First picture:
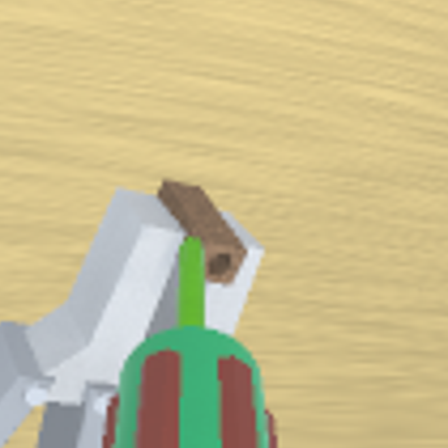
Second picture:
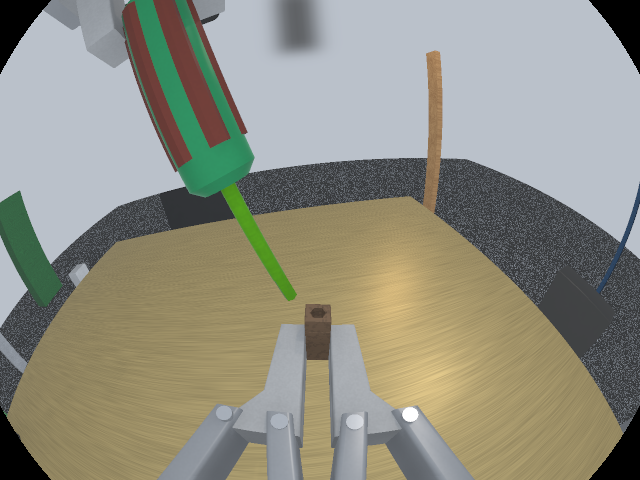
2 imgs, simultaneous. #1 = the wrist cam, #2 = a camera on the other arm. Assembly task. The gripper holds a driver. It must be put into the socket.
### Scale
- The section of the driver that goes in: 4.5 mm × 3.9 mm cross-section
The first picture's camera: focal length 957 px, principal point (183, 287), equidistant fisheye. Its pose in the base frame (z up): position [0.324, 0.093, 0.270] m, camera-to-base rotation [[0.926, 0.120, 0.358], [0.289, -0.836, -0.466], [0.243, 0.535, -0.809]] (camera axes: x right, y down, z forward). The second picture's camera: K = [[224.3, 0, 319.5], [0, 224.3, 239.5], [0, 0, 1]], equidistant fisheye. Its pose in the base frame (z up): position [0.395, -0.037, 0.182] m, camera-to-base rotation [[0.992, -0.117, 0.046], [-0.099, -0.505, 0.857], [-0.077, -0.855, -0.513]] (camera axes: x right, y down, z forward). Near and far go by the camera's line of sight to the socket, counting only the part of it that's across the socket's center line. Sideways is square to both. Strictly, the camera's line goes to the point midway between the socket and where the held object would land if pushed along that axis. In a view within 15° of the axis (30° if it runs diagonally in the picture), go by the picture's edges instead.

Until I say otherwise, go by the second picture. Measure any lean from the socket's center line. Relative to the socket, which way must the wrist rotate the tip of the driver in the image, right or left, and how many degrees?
Left, 20.9 degrees
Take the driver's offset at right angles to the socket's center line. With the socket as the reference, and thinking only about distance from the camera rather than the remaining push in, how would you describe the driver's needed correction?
Closer to the camera
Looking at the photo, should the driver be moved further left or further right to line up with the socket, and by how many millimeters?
Further right, 8.9 mm
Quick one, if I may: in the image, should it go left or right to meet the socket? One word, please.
right
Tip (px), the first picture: (191, 247)
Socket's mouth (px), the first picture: (220, 265)
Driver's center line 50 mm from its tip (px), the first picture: (190, 402)
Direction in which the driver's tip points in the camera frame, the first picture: [0.01, -0.46, 0.89]
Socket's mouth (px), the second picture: (317, 311)
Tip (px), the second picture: (291, 296)
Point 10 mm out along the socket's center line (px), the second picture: (318, 291)
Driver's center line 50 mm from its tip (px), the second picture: (215, 162)
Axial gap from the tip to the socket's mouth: 3.0 mm
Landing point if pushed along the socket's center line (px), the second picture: (292, 302)
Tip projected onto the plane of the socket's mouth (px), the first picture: (186, 238)
